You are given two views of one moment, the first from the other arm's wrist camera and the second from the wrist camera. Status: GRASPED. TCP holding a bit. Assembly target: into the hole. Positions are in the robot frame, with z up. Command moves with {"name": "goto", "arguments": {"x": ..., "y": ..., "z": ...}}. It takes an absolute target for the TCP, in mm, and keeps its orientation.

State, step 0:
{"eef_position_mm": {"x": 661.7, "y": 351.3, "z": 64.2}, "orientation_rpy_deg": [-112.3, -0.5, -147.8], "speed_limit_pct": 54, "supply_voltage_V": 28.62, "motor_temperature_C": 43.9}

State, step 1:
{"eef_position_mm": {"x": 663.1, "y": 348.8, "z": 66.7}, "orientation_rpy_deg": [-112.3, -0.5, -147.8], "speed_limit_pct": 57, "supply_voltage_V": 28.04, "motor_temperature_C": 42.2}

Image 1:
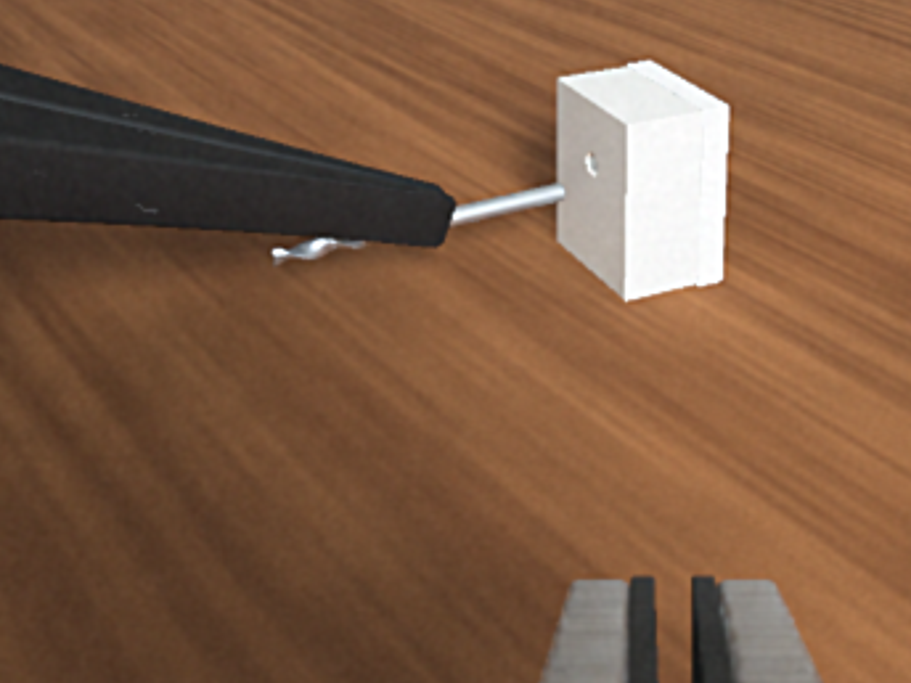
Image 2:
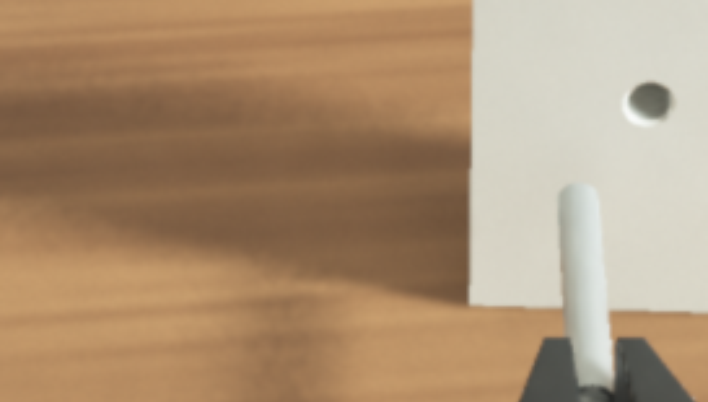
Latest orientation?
[-112.3, -0.5, -147.8]

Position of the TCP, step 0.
{"x": 661.7, "y": 351.3, "z": 64.2}
